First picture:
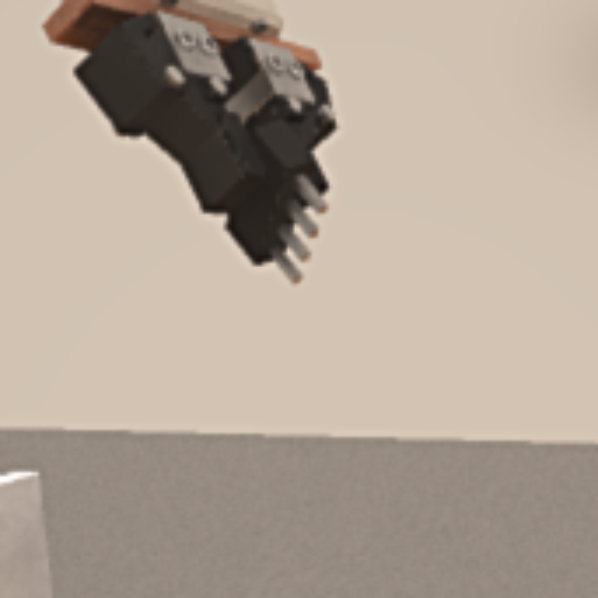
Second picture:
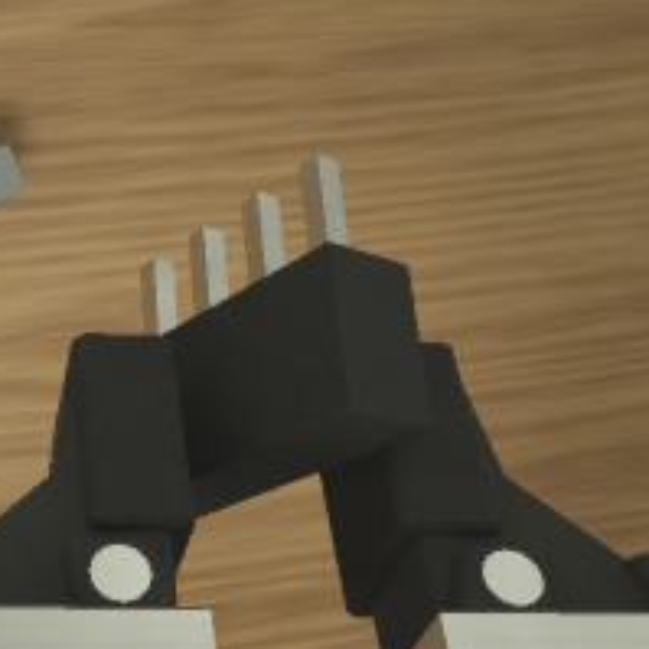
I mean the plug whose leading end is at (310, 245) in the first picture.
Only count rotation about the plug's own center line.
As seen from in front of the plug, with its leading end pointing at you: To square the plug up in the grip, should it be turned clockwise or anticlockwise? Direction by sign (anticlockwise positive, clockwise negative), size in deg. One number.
-26
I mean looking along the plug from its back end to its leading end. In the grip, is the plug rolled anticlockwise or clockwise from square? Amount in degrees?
Clockwise, 26°
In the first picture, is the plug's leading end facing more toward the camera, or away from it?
Toward
